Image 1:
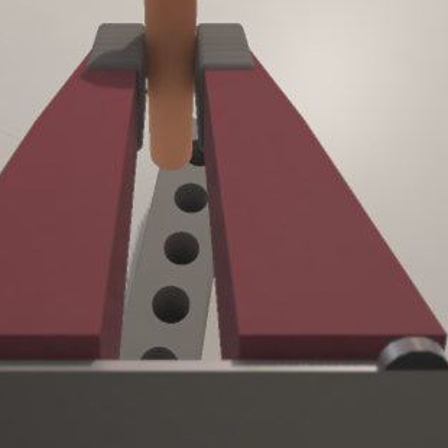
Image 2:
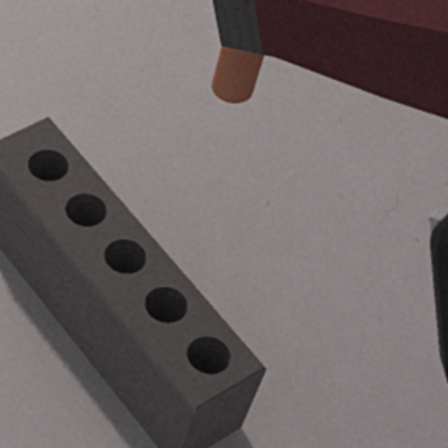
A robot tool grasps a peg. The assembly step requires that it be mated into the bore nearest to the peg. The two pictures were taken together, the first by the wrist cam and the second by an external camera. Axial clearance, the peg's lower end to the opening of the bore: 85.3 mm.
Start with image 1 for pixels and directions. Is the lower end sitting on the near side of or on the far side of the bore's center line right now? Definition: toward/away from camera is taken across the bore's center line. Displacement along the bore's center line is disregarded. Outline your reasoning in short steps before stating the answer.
Image 1: lower end at (170, 155), bore at (170, 304)
Image 2: lower end at (231, 90), bore at (166, 304)
Let g be the gap along the axis, d the offset away from image 1's camera, and s the offset to the right in image 1
s ≈ 0.0 mm
In image 1 it looks 30.9 mm out along the axis: 0.38 g + 0.93 d = 30.9
In image 2 it looks 48.6 mm out along the axis: 0.58 g + 0.4 d + 0.71 s = 48.6
Solving: g = 84.8 mm, d = -1.4 mm
Final answer: near side
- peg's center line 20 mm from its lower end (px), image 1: (170, 99)
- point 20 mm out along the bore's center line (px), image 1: (170, 276)
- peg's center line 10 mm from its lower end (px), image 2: (240, 57)
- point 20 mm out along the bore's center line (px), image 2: (178, 262)
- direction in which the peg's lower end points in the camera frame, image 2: [-0.08, 0.51, 0.86]
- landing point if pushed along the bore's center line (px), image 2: (169, 307)
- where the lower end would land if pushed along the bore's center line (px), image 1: (171, 308)
